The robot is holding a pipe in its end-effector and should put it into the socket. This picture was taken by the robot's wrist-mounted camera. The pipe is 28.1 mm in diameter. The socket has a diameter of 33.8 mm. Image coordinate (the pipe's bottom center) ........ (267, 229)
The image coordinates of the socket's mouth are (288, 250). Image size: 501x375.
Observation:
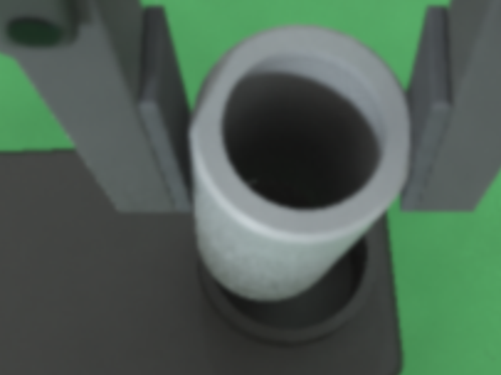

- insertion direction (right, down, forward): [-0.11, 0.28, 0.95]
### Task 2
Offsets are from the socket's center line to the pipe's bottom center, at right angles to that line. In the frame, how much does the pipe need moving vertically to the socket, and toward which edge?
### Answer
1.0 mm, toward the bottom edge
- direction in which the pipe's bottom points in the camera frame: [-0.10, 0.19, 0.98]
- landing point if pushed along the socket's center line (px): (263, 245)
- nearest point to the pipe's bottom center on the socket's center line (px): (294, 235)
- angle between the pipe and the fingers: 10°
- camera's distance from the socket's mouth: 20.1 cm
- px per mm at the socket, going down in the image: 4.6
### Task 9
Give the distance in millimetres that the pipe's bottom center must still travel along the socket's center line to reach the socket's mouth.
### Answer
Can't tell exactly when looking along the axis: roughly 7 to 28 mm. A look from the side would help.
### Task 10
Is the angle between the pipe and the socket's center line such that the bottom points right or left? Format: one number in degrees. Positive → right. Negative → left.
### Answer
0
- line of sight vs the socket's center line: 15°
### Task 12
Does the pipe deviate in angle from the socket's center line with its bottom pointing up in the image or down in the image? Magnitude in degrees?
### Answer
5° up
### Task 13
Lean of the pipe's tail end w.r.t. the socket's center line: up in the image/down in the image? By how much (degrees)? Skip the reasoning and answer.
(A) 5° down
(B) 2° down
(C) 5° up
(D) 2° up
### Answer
A
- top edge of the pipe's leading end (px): (268, 161)
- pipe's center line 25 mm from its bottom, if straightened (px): (277, 192)
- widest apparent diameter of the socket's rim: 159 px
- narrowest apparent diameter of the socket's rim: 153 px
